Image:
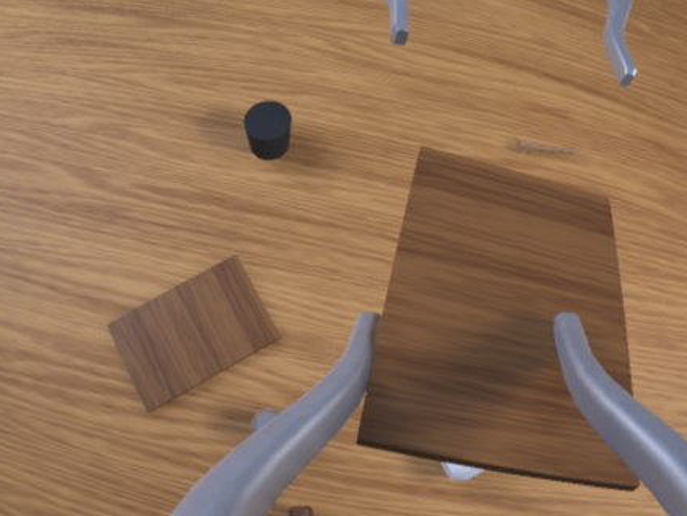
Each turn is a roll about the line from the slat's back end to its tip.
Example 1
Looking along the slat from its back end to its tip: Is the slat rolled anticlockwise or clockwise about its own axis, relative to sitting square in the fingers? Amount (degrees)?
15° clockwise
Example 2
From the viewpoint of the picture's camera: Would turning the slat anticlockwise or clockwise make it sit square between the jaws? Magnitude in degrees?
15° anticlockwise
